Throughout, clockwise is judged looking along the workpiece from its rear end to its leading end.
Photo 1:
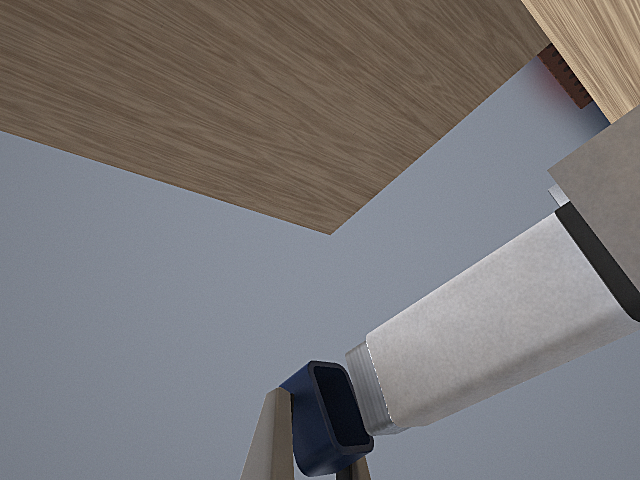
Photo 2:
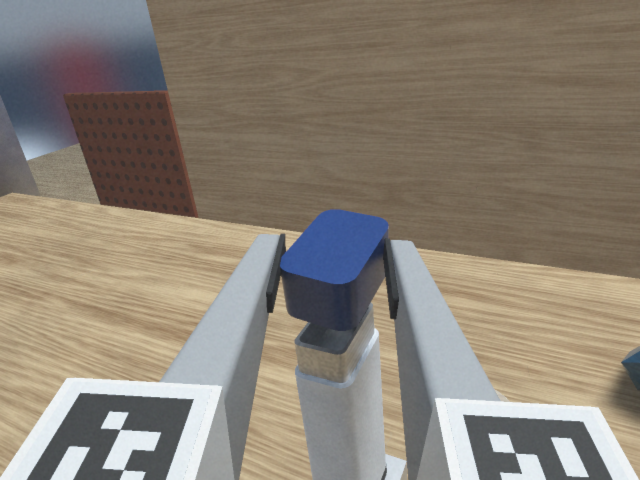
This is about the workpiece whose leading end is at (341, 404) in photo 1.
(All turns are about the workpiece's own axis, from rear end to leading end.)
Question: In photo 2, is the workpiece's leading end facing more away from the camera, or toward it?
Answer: away
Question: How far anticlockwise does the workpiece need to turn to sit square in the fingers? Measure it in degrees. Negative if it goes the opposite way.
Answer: 23
